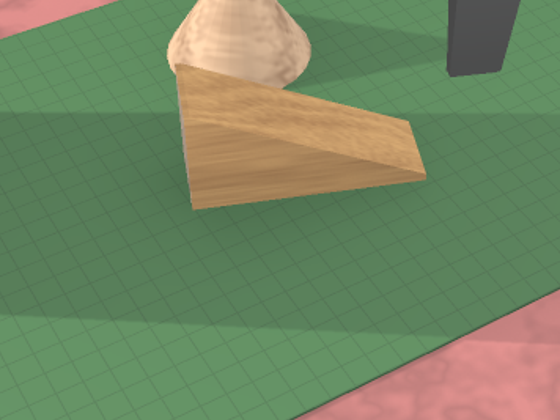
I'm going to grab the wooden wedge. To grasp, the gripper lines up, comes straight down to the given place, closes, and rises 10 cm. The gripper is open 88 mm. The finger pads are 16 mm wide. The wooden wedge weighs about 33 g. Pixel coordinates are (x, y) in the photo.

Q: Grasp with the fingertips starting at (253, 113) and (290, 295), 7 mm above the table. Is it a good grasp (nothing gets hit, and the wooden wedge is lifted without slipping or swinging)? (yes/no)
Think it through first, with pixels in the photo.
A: Way in: clear.
The fingers overlap it by 27 mm from their tips.
Width at the pads: 27 mm
Once gripped, the pads press on it head-on.
Weight: about 33 g
Center of mass: (269, 141), 3 mm horizontally from the middle of where it's gripped
The pads can hold that.
Answer: yes
